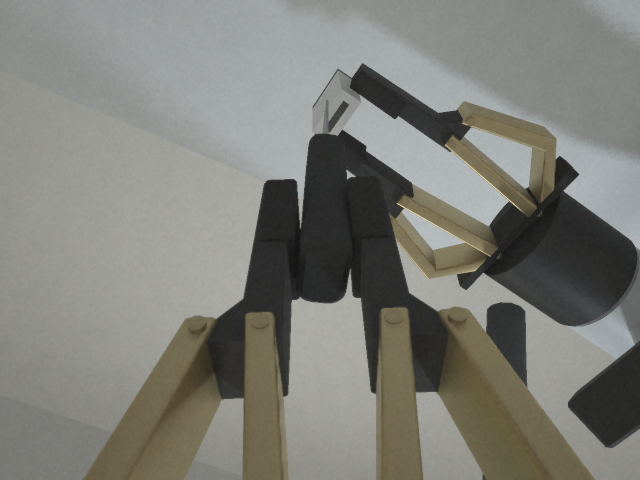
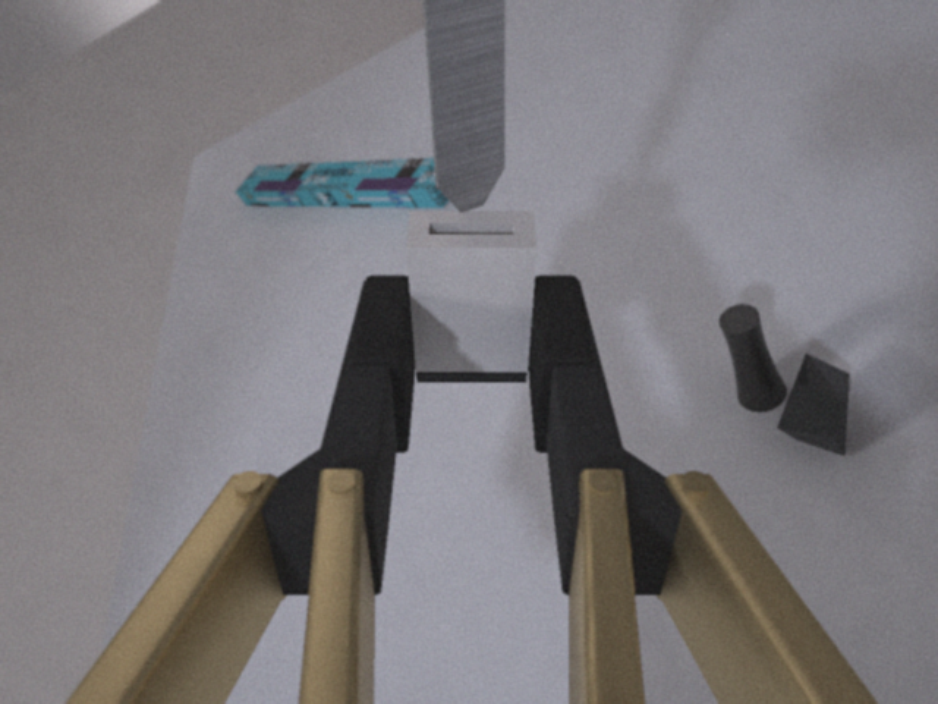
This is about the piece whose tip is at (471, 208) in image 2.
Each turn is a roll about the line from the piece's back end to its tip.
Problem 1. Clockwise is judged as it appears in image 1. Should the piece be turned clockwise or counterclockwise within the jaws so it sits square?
counterclockwise
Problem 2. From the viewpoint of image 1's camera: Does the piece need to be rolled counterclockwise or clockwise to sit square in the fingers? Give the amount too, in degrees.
counterclockwise, 8°
